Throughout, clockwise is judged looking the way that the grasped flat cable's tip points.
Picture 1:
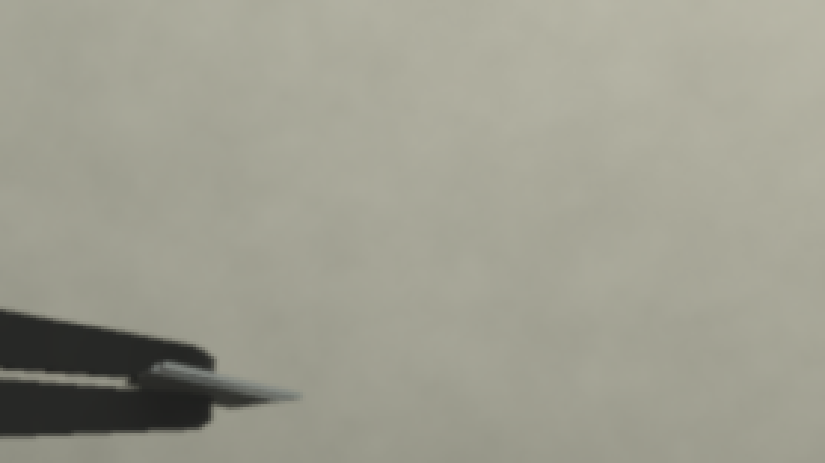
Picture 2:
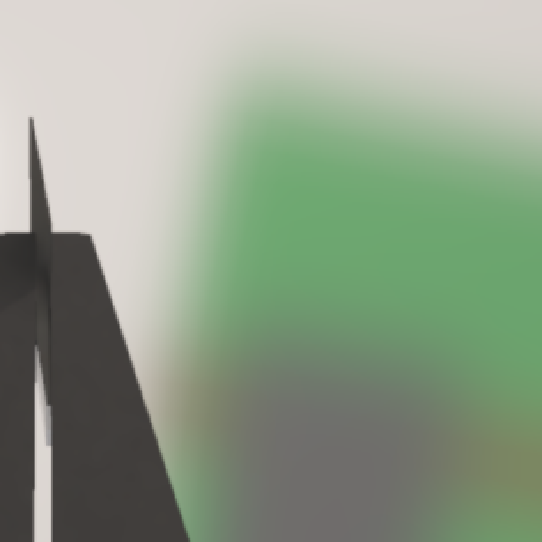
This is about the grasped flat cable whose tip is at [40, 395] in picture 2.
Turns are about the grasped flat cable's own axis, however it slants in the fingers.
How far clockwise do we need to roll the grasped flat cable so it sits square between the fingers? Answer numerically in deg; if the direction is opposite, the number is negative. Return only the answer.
8
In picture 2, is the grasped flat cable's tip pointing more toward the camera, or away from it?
away
